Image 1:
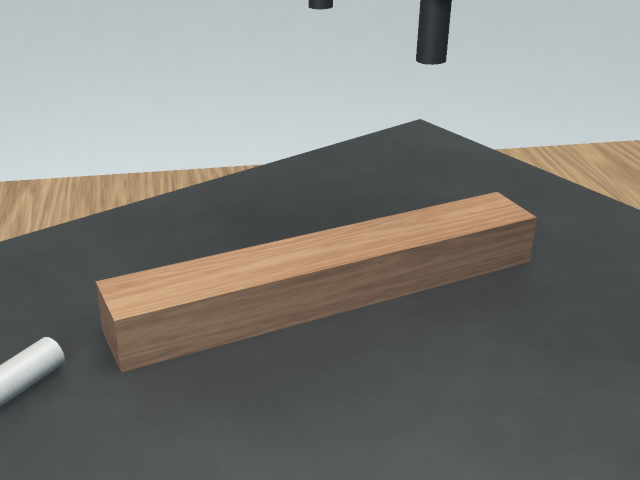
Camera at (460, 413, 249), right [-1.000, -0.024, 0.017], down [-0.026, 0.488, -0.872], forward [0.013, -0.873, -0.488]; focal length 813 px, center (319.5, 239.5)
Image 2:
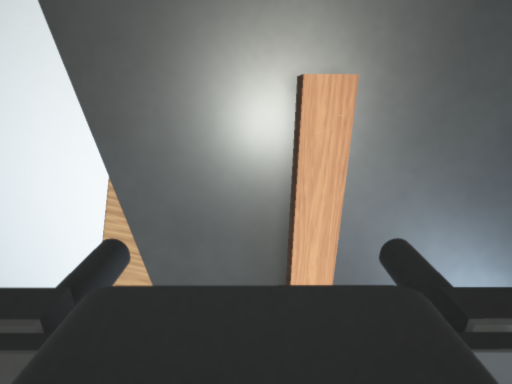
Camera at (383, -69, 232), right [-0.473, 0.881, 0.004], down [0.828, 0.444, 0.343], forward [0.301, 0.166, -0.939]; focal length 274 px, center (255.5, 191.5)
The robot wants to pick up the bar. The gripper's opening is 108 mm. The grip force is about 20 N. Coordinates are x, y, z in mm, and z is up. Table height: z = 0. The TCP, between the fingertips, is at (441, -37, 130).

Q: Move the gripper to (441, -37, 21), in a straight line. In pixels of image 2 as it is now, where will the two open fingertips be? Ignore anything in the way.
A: (188, 178) and (321, 178)

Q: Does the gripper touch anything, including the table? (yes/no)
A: yes

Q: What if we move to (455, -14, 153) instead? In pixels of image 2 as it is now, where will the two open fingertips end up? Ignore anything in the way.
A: (150, 341) and (431, 340)

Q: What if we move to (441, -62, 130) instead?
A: (73, 229) and (331, 229)

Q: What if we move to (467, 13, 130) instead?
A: (211, 335) and (431, 335)
